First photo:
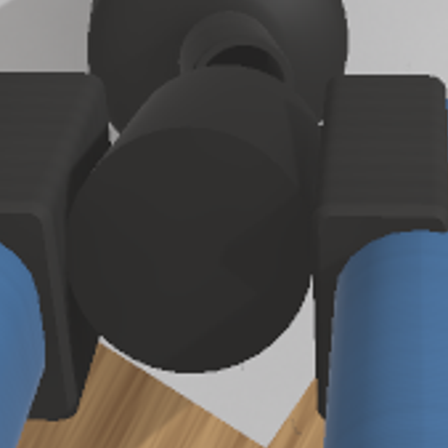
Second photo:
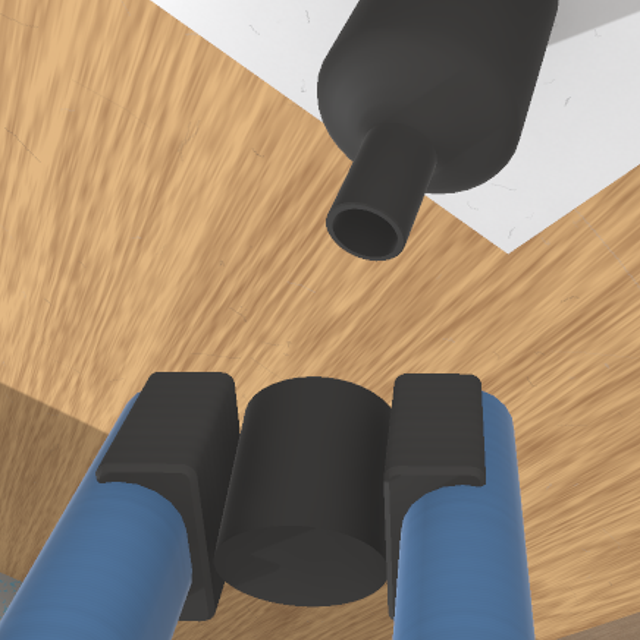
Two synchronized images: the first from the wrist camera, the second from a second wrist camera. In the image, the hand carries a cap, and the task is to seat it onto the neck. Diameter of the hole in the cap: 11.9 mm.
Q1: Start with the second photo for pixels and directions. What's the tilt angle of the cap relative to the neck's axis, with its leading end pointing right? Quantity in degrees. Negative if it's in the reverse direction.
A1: -12
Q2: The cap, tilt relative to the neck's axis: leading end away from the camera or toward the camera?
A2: away
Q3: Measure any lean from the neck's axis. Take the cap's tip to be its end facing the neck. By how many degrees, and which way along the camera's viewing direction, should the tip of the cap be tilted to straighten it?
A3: 7° toward the camera
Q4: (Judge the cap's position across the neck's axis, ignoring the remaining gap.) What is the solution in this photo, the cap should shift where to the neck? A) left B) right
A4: A
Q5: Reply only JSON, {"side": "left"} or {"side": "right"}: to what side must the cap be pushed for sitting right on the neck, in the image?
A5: {"side": "left"}
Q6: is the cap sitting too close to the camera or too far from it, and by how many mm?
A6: too close to the camera, 1.3 mm
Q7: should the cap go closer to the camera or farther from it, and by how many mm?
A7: farther from the camera, 1.3 mm
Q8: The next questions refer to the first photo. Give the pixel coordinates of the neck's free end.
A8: (242, 89)
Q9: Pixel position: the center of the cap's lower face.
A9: (226, 166)
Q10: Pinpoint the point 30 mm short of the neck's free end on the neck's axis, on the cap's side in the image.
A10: (283, 175)
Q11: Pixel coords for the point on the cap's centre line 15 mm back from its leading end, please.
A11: (191, 246)
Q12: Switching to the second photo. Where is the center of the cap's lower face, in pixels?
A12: (321, 420)
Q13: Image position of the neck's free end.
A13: (364, 233)
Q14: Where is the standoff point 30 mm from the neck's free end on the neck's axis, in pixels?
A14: (274, 441)
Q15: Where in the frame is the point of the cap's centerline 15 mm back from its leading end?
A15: (302, 561)
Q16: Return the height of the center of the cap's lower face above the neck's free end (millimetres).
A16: 26.6 mm
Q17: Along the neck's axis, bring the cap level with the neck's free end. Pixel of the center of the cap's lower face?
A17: (394, 238)
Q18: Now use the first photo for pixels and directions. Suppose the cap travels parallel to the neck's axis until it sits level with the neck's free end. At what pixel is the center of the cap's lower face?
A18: (202, 91)
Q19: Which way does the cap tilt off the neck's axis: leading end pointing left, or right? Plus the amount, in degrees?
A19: right, 14 degrees
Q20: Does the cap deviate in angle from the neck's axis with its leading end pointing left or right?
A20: right
